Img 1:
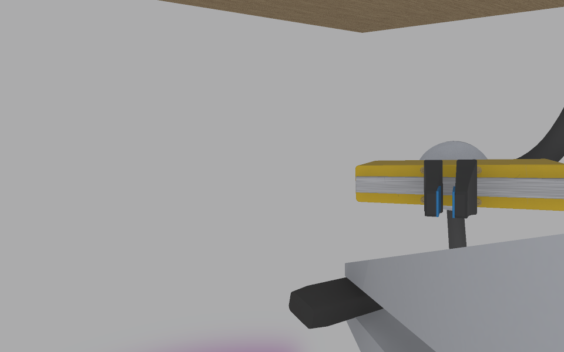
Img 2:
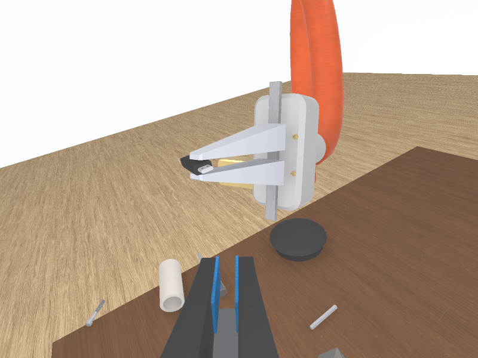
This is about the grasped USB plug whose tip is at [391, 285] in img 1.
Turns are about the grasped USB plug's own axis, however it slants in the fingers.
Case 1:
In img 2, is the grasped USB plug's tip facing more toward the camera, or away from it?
toward
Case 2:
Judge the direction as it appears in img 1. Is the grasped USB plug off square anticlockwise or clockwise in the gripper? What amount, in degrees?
clockwise, 18°
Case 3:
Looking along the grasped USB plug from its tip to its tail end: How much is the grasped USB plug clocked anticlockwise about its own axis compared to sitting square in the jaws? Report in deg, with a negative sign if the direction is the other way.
18
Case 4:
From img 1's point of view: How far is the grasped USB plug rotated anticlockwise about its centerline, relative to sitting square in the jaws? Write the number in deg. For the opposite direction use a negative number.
-18
